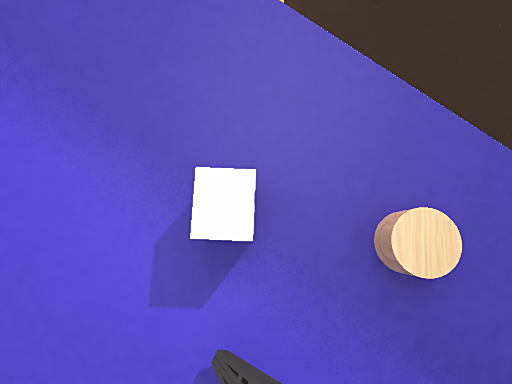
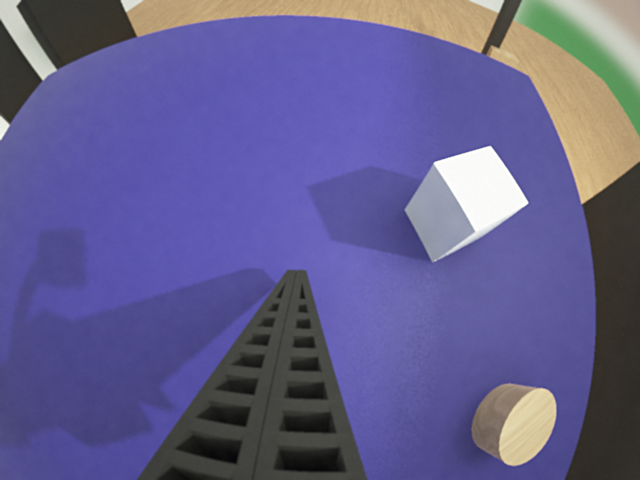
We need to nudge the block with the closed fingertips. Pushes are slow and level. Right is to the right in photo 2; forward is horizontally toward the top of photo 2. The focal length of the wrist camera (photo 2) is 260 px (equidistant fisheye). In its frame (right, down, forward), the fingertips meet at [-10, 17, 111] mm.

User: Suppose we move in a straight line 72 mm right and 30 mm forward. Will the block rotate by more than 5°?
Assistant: No.
